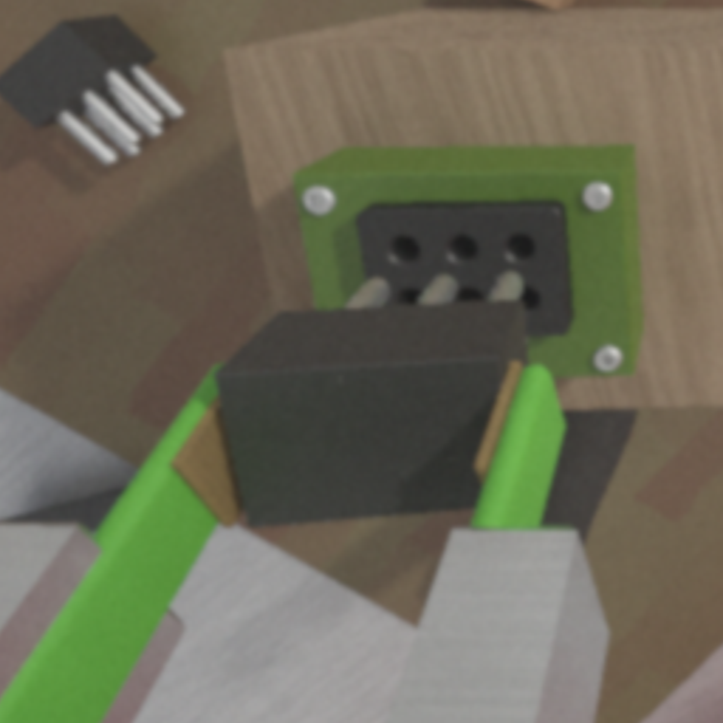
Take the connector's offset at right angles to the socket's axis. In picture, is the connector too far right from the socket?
Yes
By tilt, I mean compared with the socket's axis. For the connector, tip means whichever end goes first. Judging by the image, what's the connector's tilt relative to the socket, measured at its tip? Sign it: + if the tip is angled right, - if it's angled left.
-4°
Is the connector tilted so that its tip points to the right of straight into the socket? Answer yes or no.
no
